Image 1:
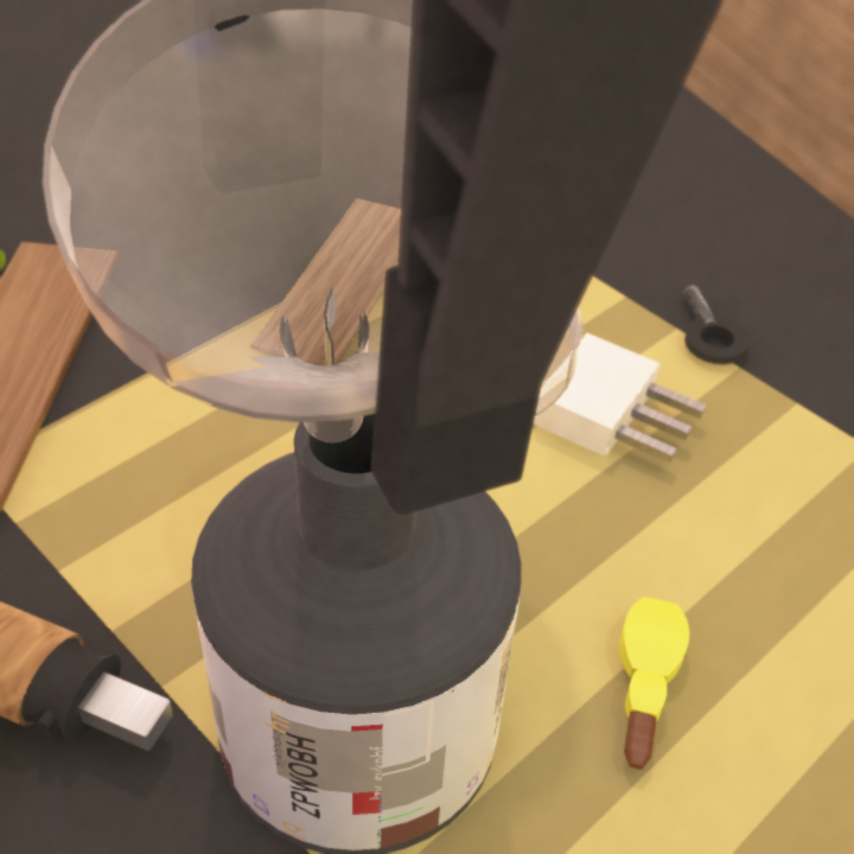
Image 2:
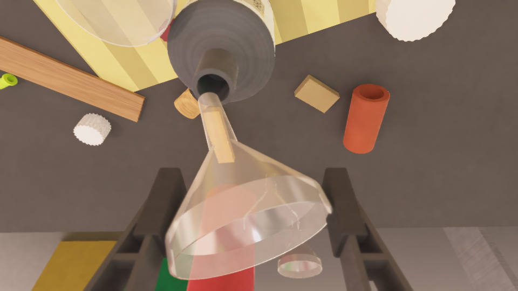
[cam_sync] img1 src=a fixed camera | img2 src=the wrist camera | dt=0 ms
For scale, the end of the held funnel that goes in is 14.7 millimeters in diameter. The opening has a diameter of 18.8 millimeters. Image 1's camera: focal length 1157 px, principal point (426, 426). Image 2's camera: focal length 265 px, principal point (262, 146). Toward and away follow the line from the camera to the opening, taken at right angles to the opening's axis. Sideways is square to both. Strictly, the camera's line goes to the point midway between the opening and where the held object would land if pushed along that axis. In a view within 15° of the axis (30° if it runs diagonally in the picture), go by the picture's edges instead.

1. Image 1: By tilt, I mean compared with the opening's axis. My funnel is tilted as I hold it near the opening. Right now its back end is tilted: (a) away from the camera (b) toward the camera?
b

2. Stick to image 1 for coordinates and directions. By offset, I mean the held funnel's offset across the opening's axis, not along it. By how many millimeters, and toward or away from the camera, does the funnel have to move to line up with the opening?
0.8 mm toward the camera.

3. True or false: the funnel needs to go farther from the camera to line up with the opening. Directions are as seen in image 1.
False

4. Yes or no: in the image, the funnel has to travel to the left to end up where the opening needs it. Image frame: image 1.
No

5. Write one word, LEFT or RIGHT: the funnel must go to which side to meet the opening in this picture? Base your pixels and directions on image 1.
RIGHT

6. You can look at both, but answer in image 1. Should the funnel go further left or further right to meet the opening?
right
